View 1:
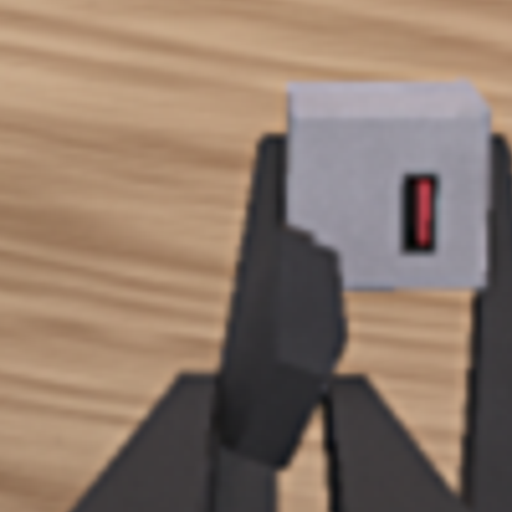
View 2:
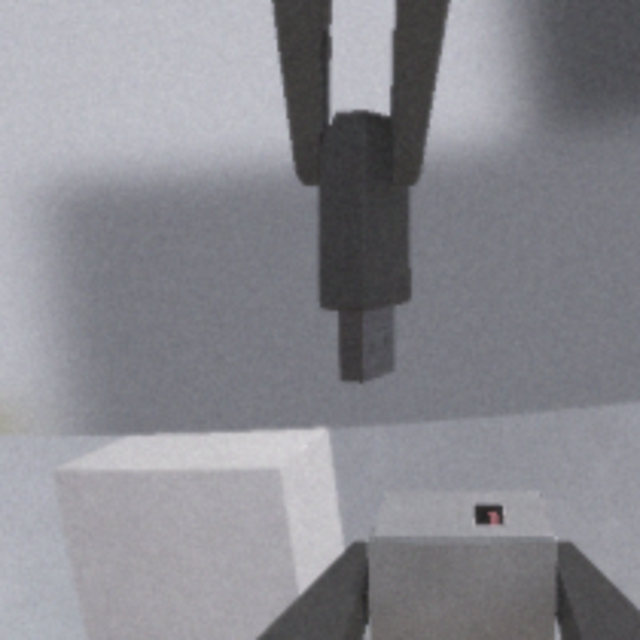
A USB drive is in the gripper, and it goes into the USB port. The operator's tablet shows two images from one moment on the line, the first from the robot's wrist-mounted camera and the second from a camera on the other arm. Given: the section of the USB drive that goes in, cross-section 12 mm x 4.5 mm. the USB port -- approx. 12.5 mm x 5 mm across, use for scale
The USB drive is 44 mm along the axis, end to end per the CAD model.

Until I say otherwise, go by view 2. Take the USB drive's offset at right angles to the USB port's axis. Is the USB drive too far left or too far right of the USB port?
left

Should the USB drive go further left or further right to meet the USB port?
right

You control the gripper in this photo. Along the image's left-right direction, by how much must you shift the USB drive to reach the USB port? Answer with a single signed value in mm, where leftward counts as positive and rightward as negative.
-20.5 mm

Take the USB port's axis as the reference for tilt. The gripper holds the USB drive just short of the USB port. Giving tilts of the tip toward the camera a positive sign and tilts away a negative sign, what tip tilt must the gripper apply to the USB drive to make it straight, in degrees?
+3°
